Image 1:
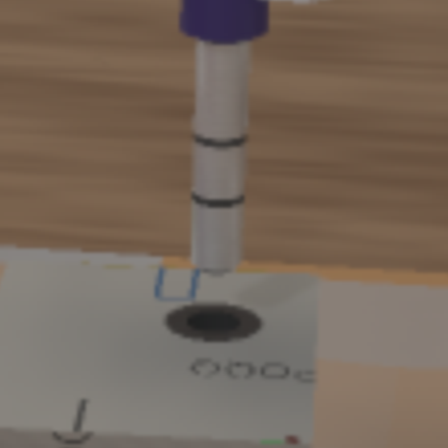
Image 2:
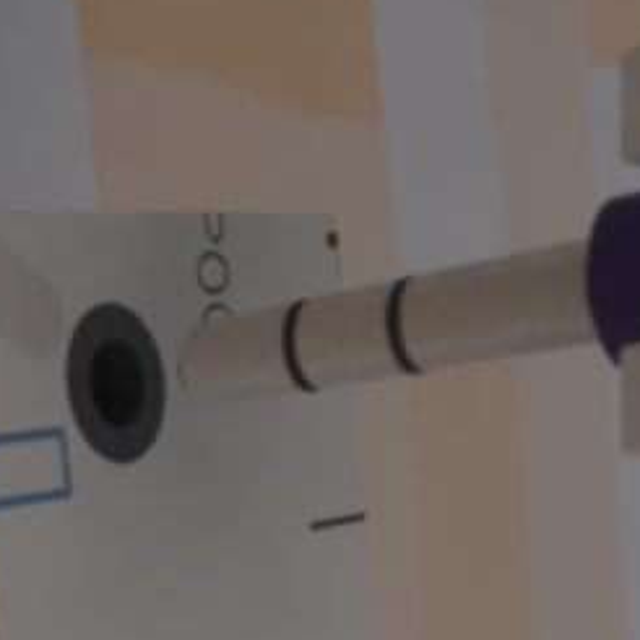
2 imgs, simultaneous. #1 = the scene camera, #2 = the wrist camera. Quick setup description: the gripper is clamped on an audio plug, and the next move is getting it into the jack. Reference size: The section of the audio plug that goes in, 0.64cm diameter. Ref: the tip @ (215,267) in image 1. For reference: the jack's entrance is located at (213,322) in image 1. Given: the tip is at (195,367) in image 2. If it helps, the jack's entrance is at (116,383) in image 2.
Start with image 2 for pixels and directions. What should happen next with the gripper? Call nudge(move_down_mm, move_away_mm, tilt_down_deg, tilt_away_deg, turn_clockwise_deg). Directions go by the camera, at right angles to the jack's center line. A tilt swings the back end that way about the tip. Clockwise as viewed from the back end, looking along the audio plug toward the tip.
nudge(0.0, 0.2, 0, -1, 0)
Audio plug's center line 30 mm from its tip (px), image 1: (224,28)
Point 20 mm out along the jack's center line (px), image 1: (219,168)
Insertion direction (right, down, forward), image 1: [-0.01, 0.88, 0.47]
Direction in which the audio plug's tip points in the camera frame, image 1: [-0.01, 0.88, 0.48]
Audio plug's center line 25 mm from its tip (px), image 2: (540,301)
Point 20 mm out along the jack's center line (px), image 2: (358,336)
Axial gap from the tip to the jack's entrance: 7.2 mm
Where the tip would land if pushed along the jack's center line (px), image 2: (115,383)
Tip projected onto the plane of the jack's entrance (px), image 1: (213,321)
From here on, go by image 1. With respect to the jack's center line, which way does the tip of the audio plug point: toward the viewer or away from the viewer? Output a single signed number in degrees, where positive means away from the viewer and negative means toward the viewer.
1
